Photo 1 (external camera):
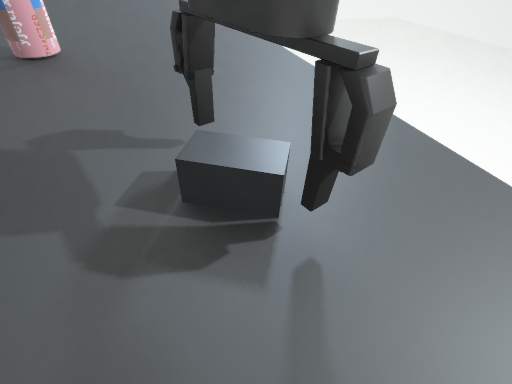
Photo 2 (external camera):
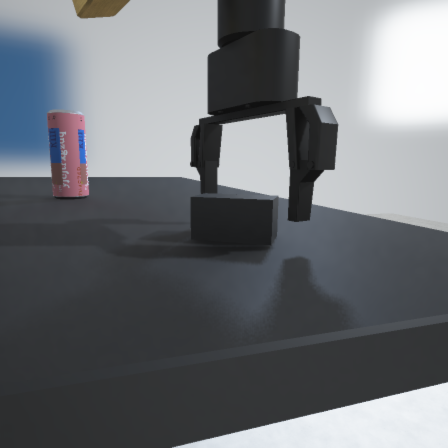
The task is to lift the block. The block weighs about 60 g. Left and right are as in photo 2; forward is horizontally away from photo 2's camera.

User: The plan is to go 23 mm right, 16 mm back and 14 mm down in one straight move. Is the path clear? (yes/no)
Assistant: yes
